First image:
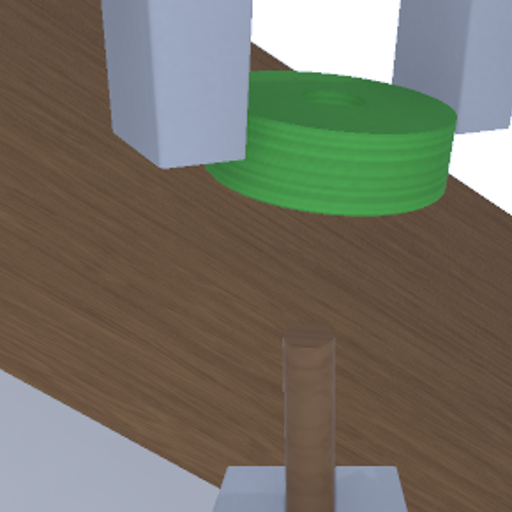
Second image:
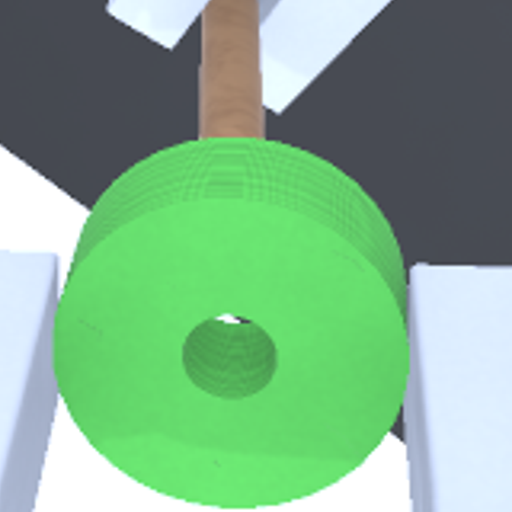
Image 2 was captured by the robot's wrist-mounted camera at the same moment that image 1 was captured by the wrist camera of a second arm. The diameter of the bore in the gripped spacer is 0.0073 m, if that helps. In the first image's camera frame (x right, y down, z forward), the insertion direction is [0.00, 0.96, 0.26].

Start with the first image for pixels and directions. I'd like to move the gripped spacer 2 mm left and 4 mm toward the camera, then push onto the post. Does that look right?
No. That move goes the wrong way. Swing the gripped spacer's rear end 7 deg left, pivoting on its leading end. Shift the gripped spacer 2 mm left and 4 mm away from the camera. Then slide it straight on.
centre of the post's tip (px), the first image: x=308, y=334
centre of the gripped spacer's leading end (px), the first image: x=325, y=171
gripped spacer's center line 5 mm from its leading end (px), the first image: x=330, y=129
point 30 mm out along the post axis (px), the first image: x=306, y=100
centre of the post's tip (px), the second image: x=232, y=155
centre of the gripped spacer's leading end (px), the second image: x=238, y=284
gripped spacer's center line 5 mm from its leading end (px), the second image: x=233, y=326
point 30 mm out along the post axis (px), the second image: x=234, y=399
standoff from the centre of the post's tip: 23 mm
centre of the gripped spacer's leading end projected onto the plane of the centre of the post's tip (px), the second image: x=235, y=117
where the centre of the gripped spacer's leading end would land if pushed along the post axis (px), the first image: x=325, y=350
